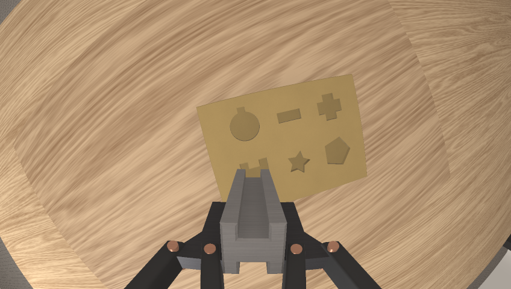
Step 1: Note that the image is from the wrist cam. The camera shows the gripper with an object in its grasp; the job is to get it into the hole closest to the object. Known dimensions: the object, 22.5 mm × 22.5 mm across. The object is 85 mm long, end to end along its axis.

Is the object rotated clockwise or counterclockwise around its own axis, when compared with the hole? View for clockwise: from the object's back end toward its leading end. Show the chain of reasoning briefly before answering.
Across its leading end, its midline runs from (238, 183) to (267, 184)
Matched to the hole, that would run from (238, 187) to (267, 180)
So it's rolled about 14° clockwise
So: Clockwise

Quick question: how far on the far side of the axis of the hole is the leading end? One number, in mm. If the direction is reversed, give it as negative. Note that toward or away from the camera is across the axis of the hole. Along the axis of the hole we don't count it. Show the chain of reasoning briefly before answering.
Leading end at (252, 184), hole at (256, 173)
Gap along the axis ≈ 29.6 mm
Pushed straight in, it lands at (250, 172)
Its miss has a component of 3.2 px to the near side
Scale that way ≈ 1.12 px/mm
Offset = 3.2 / 1.12 = 2.9 mm
So: -2.9

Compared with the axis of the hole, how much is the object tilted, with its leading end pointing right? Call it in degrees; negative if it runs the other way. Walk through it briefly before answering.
Leading end at (252, 184)
50 mm back along its center line: (253, 212)
If it were straight, that would be at (261, 216)
The difference has a component of 6.4 px left
At about 2.0 px/mm, that's 6.4 / 2.0 = 3.2 mm
Its back end leans asin(3.2 / 50) = 4° that way, so its leading end points right
So: +4

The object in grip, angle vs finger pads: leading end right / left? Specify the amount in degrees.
0 degrees

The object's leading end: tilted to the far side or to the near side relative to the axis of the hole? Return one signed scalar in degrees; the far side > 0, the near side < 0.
+4

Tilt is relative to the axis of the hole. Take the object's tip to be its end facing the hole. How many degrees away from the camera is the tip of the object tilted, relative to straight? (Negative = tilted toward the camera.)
4°

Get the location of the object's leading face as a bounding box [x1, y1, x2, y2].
[238, 169, 267, 197]

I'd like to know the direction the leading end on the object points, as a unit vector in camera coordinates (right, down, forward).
[-0.01, -0.10, 0.99]

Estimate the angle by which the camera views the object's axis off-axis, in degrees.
16

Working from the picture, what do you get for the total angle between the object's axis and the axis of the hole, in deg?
6
